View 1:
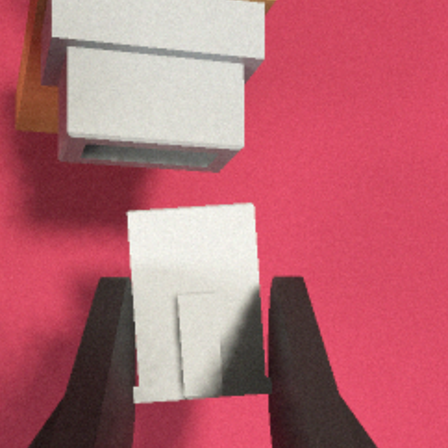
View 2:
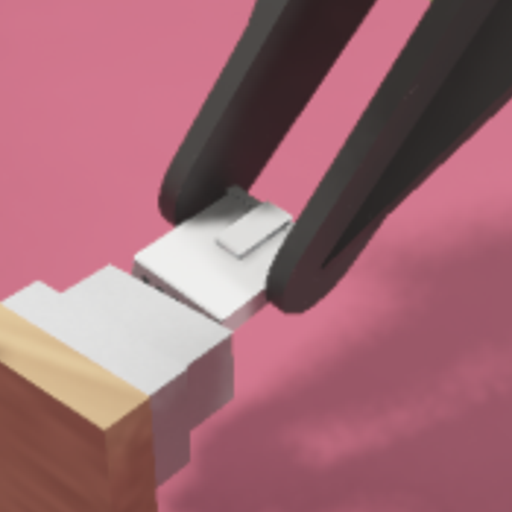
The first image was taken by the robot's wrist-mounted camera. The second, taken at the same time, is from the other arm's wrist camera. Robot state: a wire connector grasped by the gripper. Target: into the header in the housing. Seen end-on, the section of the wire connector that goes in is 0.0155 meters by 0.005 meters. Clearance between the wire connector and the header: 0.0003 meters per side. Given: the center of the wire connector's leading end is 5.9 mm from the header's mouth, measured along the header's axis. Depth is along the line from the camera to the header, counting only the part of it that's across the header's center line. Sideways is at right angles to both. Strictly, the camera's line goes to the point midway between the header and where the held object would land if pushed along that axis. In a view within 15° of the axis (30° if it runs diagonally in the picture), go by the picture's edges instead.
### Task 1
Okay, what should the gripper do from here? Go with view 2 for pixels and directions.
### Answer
Tilt the wire connector's tail end 4° towards the camera, pivoting on its tip. Twist it 13° clockwise, as seen from its tail end. Shift the wire connector 3 mm down in the image and 5 mm towards the camera. Then push it straight in.
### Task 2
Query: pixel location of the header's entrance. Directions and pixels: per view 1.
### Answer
(149, 156)
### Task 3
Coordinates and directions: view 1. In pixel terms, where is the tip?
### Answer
(190, 210)
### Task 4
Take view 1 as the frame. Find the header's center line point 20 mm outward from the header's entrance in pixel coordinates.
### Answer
(149, 320)
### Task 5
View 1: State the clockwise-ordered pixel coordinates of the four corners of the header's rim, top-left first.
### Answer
(85, 143), (219, 153), (207, 167), (80, 158)
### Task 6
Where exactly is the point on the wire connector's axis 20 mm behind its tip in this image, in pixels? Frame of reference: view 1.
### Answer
(201, 371)
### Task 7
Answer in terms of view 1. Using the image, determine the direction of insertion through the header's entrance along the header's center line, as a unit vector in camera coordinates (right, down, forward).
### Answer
[0.00, -1.00, 0.07]
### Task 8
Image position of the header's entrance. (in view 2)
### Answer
(172, 328)
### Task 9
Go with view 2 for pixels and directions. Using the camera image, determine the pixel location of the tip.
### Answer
(173, 301)
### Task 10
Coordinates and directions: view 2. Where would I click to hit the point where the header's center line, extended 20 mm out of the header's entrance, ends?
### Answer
(274, 259)
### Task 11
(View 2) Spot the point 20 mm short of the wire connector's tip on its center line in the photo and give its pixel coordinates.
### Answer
(262, 237)
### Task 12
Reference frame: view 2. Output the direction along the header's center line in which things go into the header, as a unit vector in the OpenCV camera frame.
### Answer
[-0.65, 0.44, -0.62]
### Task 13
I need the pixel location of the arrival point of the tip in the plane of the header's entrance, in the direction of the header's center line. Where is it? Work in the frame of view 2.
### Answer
(142, 322)
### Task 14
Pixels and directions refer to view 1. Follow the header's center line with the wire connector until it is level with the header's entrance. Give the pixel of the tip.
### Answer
(190, 163)
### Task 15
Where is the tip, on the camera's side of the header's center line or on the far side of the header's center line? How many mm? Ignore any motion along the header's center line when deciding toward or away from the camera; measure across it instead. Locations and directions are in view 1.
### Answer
far side, 3 mm
